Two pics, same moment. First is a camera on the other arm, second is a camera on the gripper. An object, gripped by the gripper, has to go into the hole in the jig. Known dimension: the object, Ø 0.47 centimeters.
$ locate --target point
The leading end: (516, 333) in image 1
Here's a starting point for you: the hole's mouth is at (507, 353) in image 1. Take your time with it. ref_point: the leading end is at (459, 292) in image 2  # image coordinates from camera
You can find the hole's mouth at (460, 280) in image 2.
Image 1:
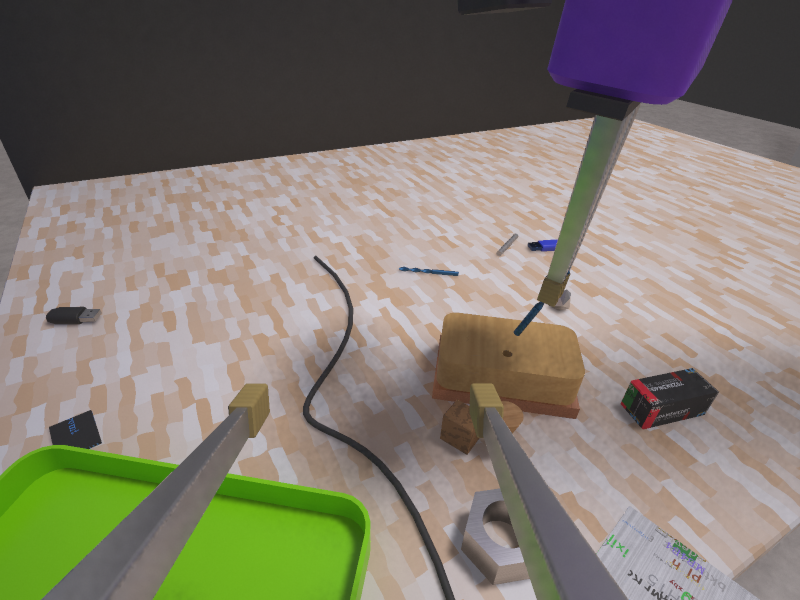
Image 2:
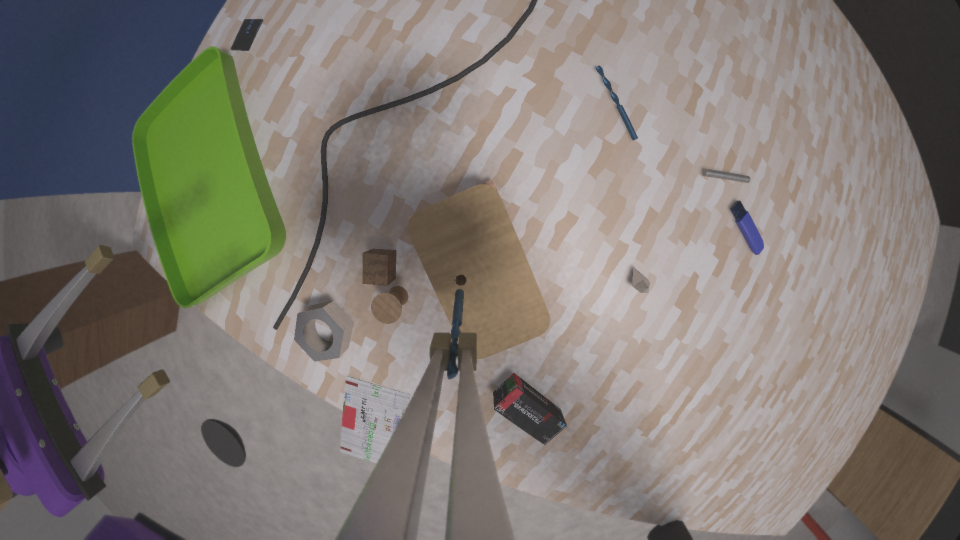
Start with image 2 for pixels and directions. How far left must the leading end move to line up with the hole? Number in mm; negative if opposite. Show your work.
Leading end at (459, 292), hole at (460, 280)
Gap along the axis ≈ 18.8 mm
Pushed straight in, it lands at (461, 284)
Its miss has a component of 1.1 px right
Scale that way ≈ 1.71 px/mm
Offset = 1.1 / 1.71 = 0.6 mm
=> 0.6
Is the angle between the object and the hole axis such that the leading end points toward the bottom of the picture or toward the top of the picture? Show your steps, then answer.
Leading end at (459, 292)
50 mm back along its center line: (453, 358)
If it were straight, that would be at (451, 322)
The difference has a component of 38.6 px toward the bottom of the picture
At about 2.3 px/mm, that's 38.6 / 2.3 = 16.8 mm
Its tail end leans asin(16.8 / 50) = 20° that way, so its leading end points toward the top of the picture
=> Up
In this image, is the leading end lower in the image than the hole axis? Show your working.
Leading end at (459, 292), hole at (460, 280)
Gap along the axis ≈ 18.8 mm
Pushed straight in, it lands at (461, 284)
Its miss has a component of 4.4 px toward the bottom of the picture
Scale that way ≈ 1.67 px/mm
Offset = 4.4 / 1.67 = 2.6 mm
=> Yes
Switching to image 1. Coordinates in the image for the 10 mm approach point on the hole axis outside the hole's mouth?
(509, 342)
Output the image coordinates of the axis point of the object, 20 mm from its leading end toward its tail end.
(531, 314)
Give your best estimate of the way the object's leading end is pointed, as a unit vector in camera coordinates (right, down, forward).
[-0.32, 0.65, 0.69]
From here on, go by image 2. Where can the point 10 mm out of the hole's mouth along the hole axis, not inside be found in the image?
(459, 283)
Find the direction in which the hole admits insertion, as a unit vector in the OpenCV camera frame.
[0.01, -0.18, 0.98]
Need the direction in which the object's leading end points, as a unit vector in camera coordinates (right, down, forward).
[0.01, -0.50, 0.87]
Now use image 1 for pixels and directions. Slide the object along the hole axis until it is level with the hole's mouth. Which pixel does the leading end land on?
(511, 354)
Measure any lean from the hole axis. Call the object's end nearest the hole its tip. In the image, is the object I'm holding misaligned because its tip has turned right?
No
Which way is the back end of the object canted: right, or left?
It's canted right.
